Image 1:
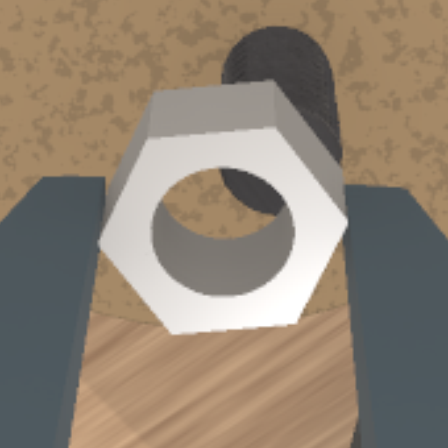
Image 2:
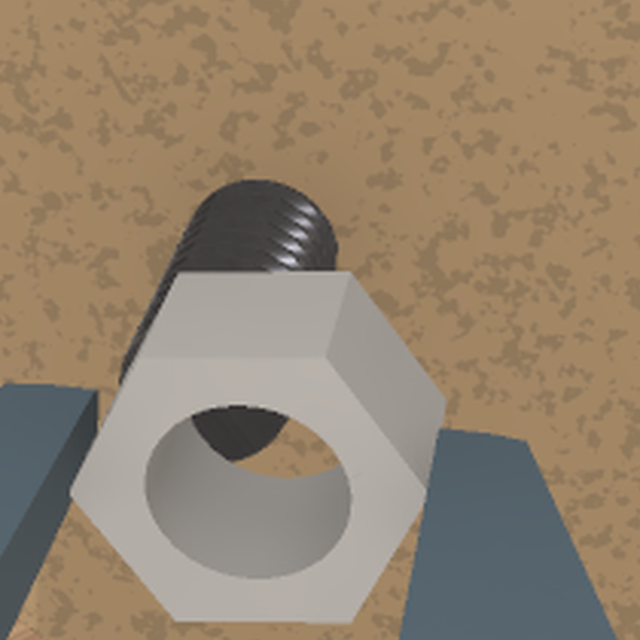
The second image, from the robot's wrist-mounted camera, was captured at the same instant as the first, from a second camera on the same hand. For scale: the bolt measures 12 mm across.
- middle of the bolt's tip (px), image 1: (280, 162)
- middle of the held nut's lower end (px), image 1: (224, 178)
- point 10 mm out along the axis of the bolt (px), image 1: (283, 214)
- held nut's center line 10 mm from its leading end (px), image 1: (222, 231)
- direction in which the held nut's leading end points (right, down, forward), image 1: [0.01, -0.26, 0.96]
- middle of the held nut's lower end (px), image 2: (279, 397)
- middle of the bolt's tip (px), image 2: (203, 395)
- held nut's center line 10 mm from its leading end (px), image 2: (248, 492)
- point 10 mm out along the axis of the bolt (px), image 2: (166, 488)
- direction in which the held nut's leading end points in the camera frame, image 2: [0.06, -0.37, 0.93]
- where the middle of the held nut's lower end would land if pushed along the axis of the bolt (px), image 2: (282, 388)
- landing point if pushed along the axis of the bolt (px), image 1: (224, 172)
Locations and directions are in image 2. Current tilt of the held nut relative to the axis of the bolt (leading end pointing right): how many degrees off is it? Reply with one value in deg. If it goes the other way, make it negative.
0.0
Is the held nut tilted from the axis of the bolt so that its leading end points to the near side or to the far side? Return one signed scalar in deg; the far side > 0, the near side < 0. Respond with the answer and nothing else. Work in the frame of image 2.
0.0
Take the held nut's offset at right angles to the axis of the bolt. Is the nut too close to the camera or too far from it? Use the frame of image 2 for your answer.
Too close
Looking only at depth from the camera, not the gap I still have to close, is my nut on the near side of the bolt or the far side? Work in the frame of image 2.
It's on the near side.
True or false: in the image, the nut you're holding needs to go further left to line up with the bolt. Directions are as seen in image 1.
False
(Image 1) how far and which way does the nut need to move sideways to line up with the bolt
5 mm right
